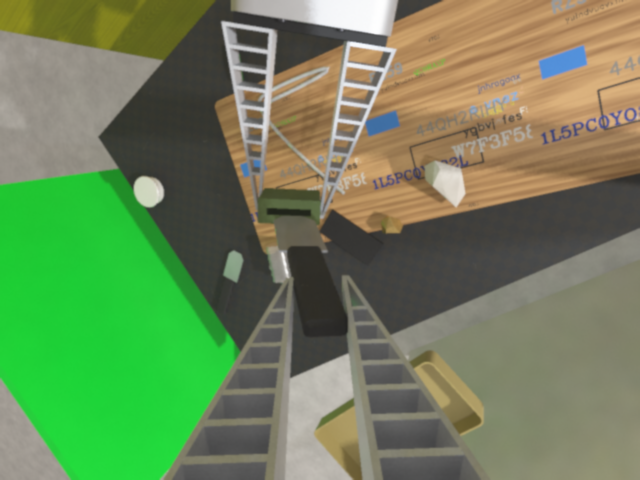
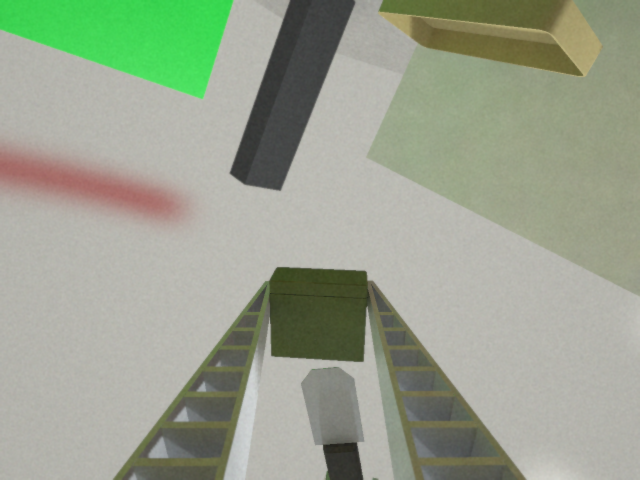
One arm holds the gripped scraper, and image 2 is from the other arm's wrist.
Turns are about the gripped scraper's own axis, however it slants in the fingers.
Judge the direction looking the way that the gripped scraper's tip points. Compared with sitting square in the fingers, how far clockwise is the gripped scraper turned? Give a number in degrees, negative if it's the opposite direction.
6
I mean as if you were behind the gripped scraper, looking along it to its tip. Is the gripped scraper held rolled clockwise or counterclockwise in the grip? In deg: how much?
clockwise, 6°
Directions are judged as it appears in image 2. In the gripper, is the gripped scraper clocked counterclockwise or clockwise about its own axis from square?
counterclockwise
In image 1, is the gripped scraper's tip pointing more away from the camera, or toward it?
away
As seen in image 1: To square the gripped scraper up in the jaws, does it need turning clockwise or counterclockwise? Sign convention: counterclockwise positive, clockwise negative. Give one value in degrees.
6
